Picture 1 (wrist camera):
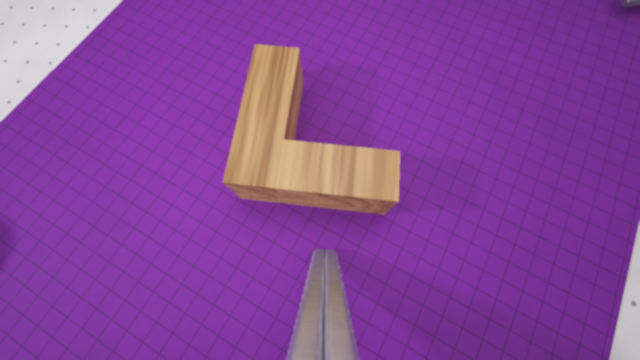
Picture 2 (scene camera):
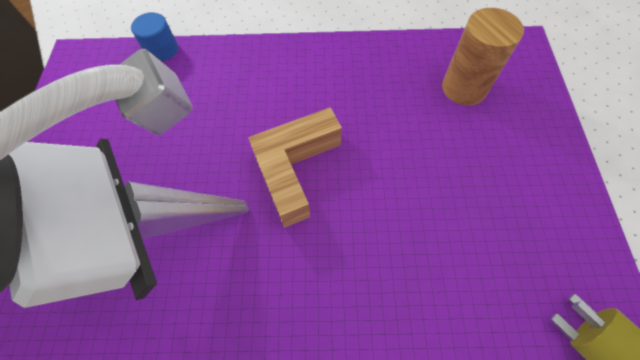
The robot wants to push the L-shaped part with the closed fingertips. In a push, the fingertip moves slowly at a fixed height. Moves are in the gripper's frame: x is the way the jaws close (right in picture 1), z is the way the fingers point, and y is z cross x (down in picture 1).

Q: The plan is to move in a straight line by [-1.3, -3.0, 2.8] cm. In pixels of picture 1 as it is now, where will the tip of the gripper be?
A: [303, 175]

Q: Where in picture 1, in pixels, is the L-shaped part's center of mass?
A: [296, 146]

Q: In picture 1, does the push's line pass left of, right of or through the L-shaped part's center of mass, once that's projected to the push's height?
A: Through it

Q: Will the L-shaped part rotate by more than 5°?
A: No

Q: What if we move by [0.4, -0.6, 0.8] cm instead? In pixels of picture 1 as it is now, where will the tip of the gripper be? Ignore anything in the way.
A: [333, 232]

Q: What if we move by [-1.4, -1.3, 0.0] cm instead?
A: [297, 230]

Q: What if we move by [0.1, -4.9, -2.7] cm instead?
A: [329, 190]
